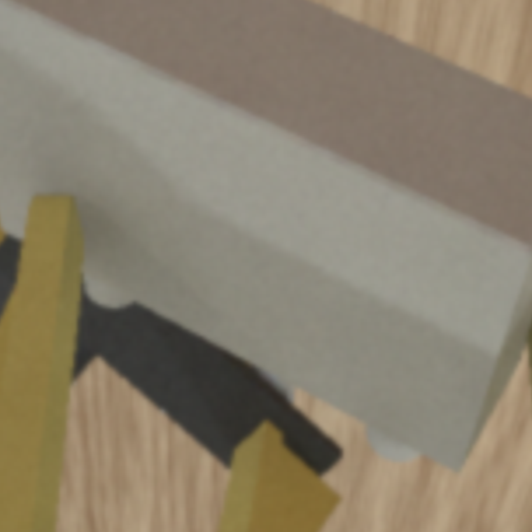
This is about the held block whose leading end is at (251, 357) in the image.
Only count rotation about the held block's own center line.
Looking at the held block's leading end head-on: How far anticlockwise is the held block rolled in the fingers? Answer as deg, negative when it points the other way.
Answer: 30
